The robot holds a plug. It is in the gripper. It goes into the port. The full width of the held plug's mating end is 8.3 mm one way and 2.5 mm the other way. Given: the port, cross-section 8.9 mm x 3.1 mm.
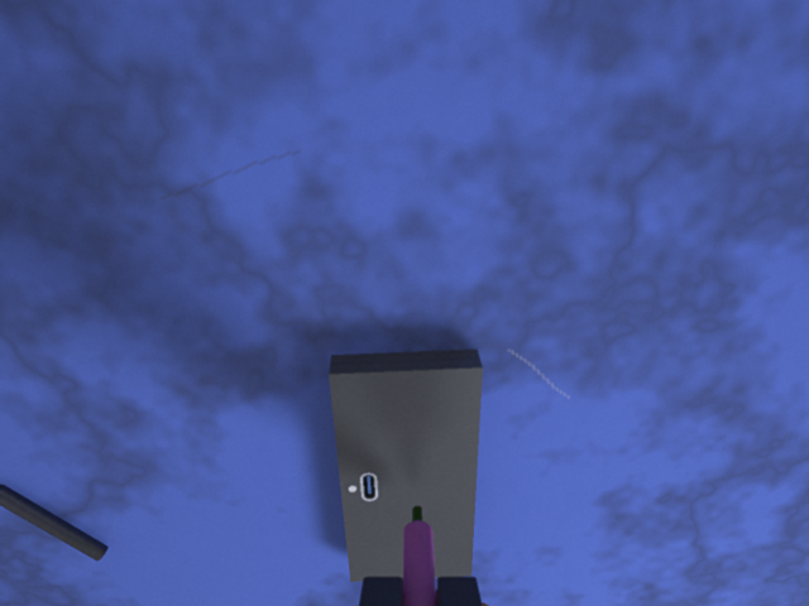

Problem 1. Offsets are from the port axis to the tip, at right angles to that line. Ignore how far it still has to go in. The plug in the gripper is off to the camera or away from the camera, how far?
Away from the camera, 3.1 mm.
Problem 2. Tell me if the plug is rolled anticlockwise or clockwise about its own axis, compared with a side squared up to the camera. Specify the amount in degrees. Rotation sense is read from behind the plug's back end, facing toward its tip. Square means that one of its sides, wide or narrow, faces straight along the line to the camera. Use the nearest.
Clockwise, 2°
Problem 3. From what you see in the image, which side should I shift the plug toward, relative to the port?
The left
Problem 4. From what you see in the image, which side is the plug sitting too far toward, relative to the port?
The right
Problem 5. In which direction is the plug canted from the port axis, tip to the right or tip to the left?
Right
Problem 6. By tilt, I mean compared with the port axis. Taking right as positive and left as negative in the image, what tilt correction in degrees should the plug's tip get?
-3°
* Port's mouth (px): (369, 487)
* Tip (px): (417, 516)
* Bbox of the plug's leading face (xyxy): [412, 504, 422, 527]
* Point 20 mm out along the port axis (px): (368, 553)
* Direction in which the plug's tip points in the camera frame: [0.00, -0.47, 0.88]
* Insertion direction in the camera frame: [-0.04, -0.47, 0.88]
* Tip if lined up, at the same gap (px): (368, 509)
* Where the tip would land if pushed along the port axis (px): (415, 493)
